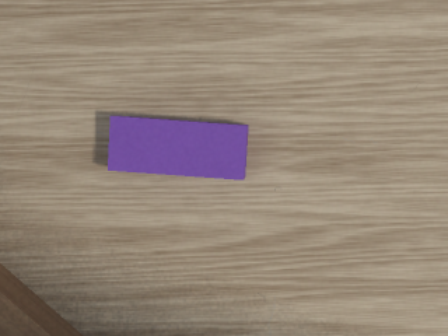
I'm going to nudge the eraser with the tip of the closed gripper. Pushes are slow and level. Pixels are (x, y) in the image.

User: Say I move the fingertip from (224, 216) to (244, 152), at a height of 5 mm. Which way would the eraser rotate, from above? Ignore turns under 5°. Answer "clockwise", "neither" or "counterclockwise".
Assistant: counterclockwise

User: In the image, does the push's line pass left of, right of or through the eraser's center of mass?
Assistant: Right of it

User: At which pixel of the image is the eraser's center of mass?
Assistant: (179, 147)

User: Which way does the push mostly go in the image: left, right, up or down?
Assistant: up
